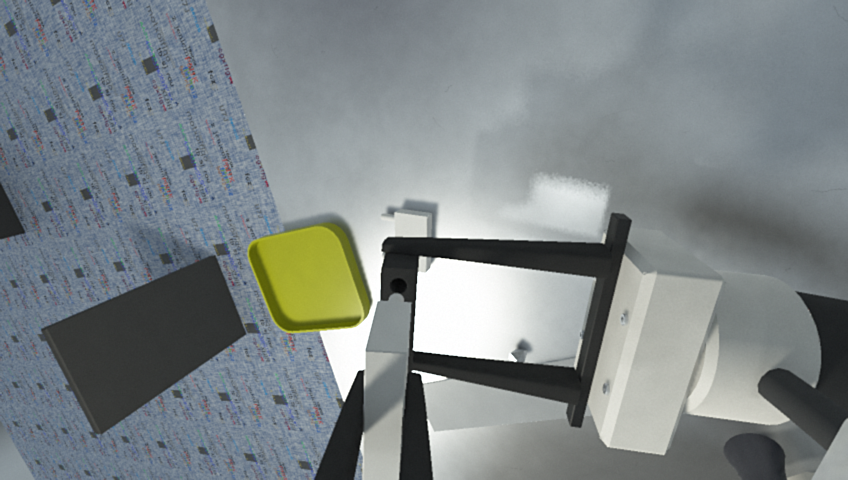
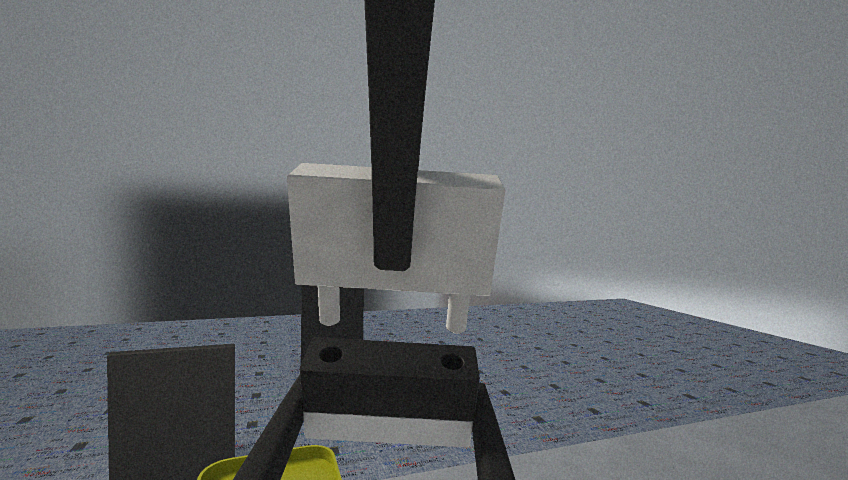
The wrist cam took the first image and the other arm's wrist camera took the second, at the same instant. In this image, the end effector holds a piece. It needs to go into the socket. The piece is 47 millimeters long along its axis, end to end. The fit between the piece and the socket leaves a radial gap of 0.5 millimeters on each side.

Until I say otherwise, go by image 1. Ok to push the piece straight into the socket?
Yes. It's lined up and straight, so push it straight in.
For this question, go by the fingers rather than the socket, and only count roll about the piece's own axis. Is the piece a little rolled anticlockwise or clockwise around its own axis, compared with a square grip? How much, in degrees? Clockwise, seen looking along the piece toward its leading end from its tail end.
0.0°
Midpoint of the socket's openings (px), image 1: (396, 325)
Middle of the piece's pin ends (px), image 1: (394, 341)
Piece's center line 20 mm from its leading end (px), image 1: (390, 371)
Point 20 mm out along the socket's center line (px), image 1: (393, 351)
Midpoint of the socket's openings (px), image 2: (391, 357)
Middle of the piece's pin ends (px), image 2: (393, 324)
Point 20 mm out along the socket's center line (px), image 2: (393, 304)
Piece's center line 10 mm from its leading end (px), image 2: (394, 296)
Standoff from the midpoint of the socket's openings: 12.7 mm
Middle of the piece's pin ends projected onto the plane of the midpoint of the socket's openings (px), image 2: (391, 357)
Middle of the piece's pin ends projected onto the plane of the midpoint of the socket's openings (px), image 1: (396, 325)
